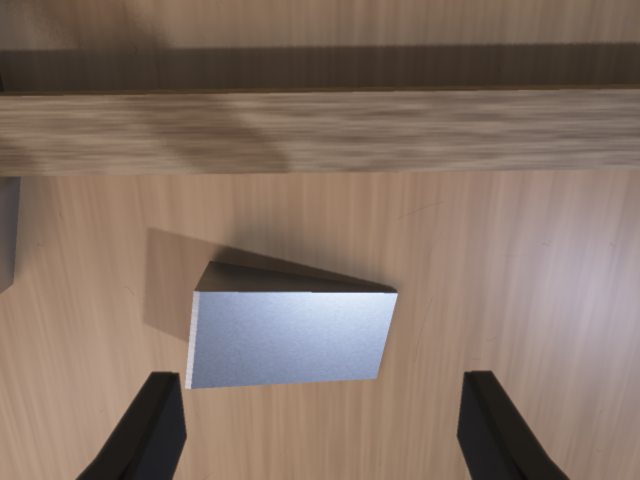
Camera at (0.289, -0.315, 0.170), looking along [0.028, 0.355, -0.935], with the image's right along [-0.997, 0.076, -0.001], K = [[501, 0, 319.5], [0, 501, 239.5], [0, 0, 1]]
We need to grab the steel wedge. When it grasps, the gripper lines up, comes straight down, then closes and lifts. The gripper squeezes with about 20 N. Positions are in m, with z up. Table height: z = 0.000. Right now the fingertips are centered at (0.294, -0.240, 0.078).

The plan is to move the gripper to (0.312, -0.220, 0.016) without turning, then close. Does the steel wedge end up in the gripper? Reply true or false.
false

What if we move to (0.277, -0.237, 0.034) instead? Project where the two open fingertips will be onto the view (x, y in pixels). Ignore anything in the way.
(278, 314) and (479, 313)

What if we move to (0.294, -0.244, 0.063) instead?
(196, 351) and (444, 350)
